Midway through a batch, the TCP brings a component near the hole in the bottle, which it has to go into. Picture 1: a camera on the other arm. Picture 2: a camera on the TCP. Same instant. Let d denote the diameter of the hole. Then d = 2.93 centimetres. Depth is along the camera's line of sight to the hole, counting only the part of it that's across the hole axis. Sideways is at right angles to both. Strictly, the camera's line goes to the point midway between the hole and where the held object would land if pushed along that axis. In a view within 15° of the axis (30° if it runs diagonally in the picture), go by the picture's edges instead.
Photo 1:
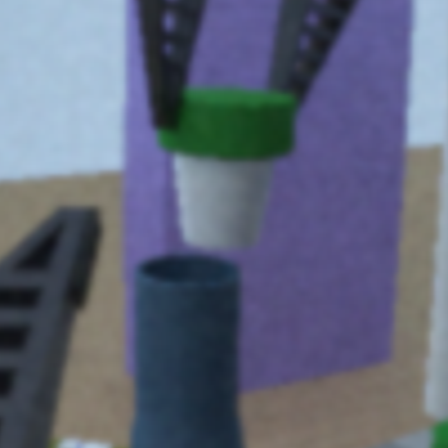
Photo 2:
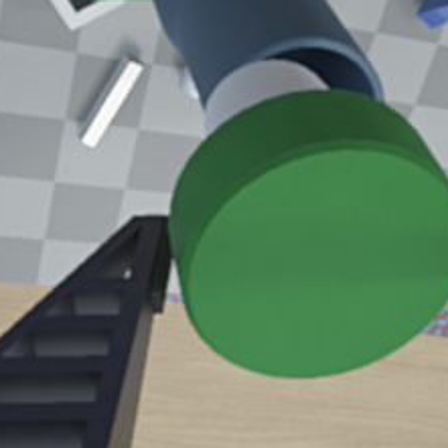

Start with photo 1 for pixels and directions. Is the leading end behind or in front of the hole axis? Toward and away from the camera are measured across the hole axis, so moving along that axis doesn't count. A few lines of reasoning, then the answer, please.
Photo 1: leading end at (221, 239), hole at (187, 268)
Photo 2: leading end at (268, 119), hole at (301, 119)
Let g be the gap along the axis, d the offset away from photo 1's camera, and s the offset to the right in photo 1
s ≈ 9.8 mm
In photo 1 it looks 8.9 mm out along the axis: 0.95 g + 0.31 d - 0.01 s = 8.9
In photo 2 it looks -5.0 mm across the axis (right is positive): -0.95 d - 0.31 s = -5.0
Solving: g = 8.8 mm, d = 2.1 mm
Final answer: Behind
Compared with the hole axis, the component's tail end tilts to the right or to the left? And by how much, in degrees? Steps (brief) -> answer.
Leading end at (221, 239)
30 mm back along its center line: (226, 141)
If it were straight, that would be at (223, 141)
The difference has a component of 2.7 px to the right
At about 3.4 px/mm, that's 2.7 / 3.4 = 0.8 mm
Its tail end leans asin(0.8 / 30) = 2° that way, so its leading end points to the left
Final answer: Right, 2 degrees
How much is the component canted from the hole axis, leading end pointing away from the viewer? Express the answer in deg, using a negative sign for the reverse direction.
-1
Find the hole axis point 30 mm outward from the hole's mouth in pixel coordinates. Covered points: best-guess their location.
(189, 171)
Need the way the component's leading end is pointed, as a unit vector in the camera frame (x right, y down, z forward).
[-0.07, 0.97, 0.24]
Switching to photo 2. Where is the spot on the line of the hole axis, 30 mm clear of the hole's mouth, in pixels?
(348, 210)
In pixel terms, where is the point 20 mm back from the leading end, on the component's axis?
(293, 181)
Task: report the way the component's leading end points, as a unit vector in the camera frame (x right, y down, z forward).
[-0.24, -0.56, 0.79]
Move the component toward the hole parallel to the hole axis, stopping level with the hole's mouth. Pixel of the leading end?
(257, 96)
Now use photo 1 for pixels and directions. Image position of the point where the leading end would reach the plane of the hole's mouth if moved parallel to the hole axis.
(220, 267)
